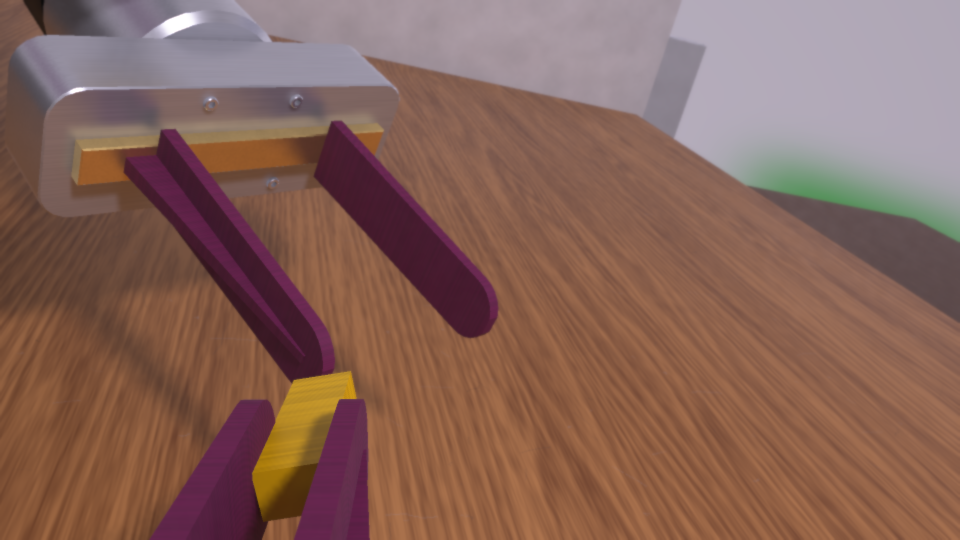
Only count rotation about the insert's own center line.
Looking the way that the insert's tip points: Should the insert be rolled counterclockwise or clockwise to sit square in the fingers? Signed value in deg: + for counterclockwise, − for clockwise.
-9
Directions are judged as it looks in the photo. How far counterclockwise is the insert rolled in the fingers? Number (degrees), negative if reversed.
9
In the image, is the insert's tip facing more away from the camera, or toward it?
away
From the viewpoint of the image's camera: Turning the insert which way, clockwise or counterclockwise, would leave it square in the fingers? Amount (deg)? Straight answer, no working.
clockwise, 9°
